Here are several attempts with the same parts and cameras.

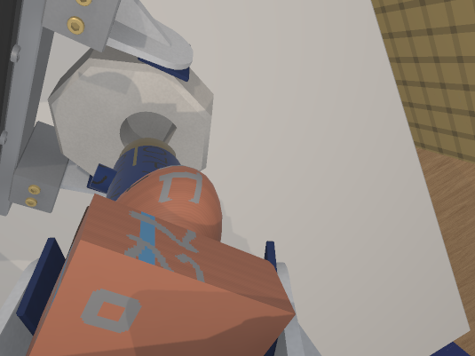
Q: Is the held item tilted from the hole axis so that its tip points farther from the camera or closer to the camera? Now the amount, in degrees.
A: Farther, 22 degrees
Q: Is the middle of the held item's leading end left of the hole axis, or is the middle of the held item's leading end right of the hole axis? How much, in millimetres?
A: Right, 2 mm
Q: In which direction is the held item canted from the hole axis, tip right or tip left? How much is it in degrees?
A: Left, 4 degrees
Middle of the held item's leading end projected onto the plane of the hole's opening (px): (154, 143)
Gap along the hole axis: 12 mm

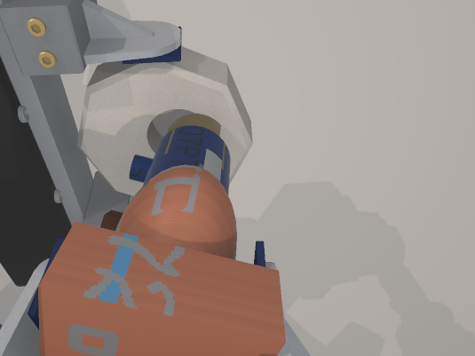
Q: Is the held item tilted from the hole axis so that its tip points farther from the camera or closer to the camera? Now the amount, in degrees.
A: Farther, 9 degrees
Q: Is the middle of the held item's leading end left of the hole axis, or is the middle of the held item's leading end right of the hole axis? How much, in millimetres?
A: Right, 6 mm
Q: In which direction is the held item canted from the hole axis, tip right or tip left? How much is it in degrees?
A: Right, 4 degrees
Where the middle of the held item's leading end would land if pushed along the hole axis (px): (197, 139)
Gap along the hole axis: 2 mm

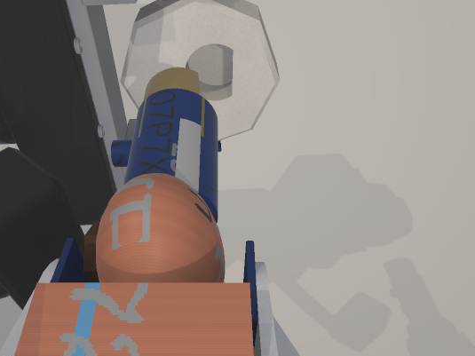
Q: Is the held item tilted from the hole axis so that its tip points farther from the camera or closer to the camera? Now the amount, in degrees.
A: Closer, 6 degrees
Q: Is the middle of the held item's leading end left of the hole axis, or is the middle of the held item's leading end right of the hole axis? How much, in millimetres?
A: Left, 10 mm
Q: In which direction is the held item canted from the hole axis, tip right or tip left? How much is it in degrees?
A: Left, 2 degrees
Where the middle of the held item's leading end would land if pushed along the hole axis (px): (188, 52)
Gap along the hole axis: 31 mm

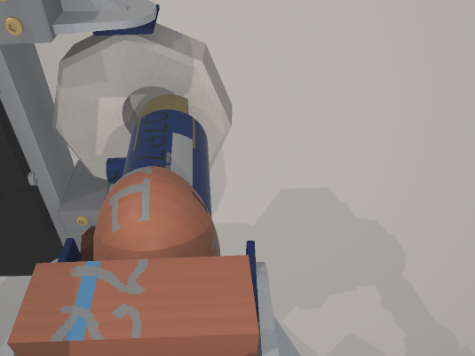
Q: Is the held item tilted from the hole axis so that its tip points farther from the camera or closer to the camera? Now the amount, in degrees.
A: Farther, 2 degrees
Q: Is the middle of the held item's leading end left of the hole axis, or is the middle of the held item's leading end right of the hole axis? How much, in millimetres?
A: Right, 5 mm
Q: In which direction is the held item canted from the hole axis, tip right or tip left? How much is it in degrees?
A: Left, 5 degrees
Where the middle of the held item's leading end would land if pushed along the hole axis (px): (172, 119)
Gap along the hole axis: 2 mm
